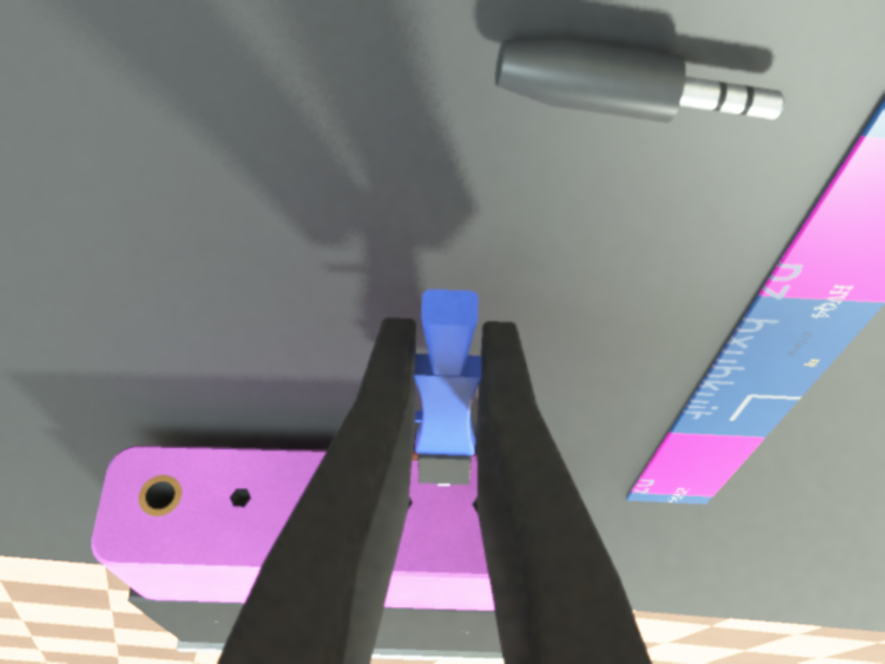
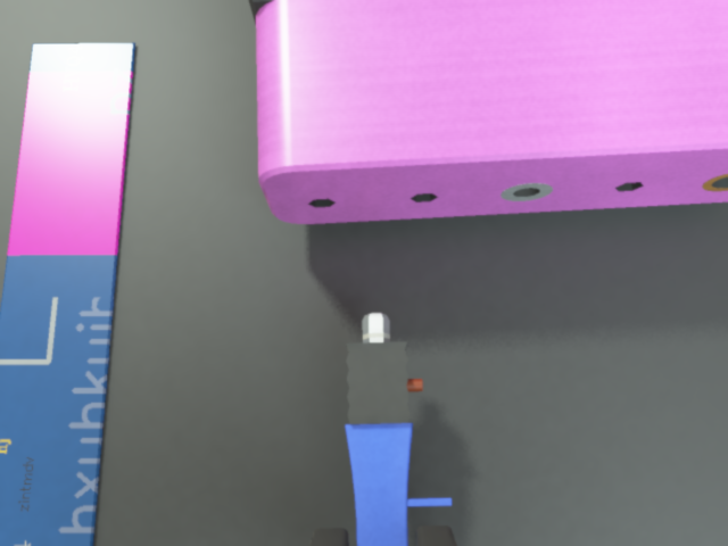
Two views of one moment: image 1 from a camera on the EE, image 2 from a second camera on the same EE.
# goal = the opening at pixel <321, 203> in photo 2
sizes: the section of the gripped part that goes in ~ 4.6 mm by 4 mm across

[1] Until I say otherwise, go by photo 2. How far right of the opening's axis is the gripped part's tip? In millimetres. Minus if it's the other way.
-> +9
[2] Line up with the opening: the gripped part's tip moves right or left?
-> Left
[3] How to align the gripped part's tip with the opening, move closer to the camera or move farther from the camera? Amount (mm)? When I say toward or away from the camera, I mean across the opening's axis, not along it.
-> Farther, 2 mm
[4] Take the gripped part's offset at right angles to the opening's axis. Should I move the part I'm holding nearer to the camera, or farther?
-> I should move it farther.
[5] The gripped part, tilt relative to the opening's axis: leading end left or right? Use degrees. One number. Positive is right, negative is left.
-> +1
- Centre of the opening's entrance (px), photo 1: [483, 504]
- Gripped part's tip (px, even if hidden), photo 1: [444, 477]
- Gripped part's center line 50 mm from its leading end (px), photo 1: [447, 369]
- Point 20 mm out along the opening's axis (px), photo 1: [485, 473]
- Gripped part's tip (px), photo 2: [375, 315]
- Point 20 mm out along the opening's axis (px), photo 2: [326, 312]
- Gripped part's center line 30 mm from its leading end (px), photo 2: [381, 498]
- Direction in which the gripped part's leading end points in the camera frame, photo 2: [-0.03, -0.97, 0.25]
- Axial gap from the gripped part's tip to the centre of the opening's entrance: 21 mm
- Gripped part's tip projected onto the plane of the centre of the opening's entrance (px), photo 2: [369, 197]
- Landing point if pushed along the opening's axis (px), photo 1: [445, 510]
